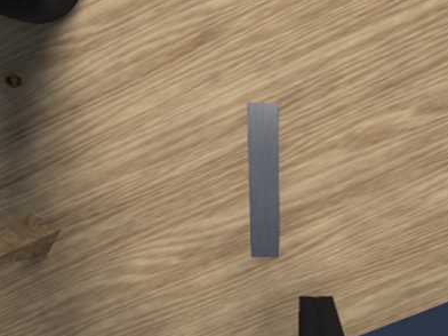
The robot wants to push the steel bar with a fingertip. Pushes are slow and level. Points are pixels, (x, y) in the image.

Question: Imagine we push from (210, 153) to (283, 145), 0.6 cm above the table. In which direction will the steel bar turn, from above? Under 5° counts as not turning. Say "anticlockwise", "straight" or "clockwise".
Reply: clockwise

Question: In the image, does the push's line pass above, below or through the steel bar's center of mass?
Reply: Above it

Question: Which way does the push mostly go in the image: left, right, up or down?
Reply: right
